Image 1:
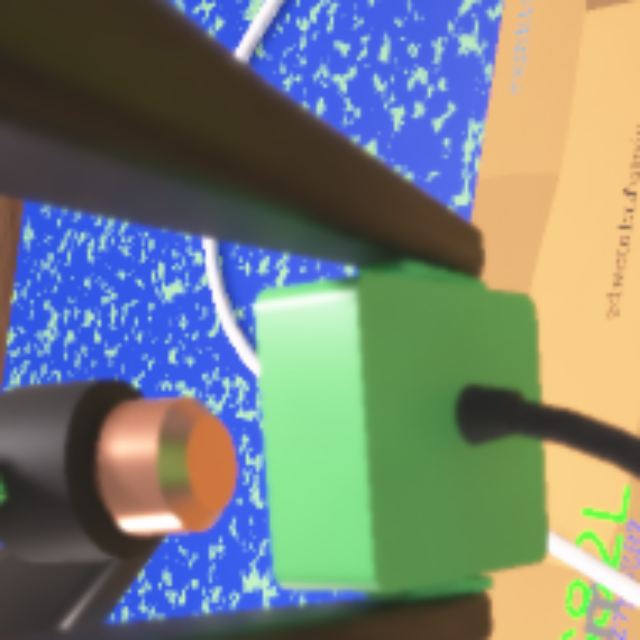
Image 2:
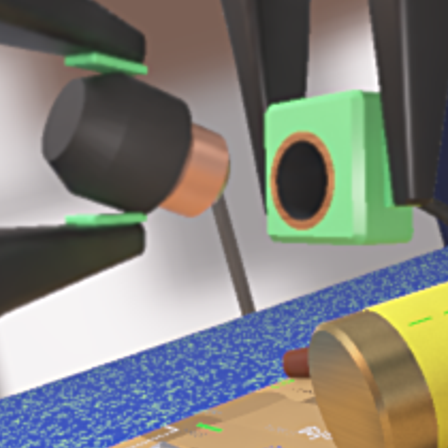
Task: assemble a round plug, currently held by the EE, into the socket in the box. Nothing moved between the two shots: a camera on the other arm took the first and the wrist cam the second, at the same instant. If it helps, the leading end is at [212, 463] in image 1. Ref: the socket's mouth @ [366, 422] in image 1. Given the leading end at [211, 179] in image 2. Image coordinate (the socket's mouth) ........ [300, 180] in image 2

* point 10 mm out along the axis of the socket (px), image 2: [266, 180]
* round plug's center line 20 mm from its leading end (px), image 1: [83, 471]
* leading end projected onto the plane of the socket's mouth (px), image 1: [368, 455]
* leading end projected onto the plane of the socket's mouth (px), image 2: [312, 180]
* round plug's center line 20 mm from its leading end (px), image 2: [129, 146]
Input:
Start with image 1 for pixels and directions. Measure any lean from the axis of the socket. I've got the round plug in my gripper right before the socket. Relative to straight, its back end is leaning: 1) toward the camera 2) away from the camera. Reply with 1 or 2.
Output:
1
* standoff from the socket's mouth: 28 mm
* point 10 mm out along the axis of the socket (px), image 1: [306, 426]
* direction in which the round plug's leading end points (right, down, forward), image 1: [0.97, -0.04, -0.25]
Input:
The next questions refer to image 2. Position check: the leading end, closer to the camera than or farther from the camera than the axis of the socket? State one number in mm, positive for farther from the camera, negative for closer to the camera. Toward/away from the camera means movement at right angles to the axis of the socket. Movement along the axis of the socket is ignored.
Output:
-4
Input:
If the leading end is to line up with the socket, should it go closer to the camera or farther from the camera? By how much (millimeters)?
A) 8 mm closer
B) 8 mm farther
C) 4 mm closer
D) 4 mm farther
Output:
D
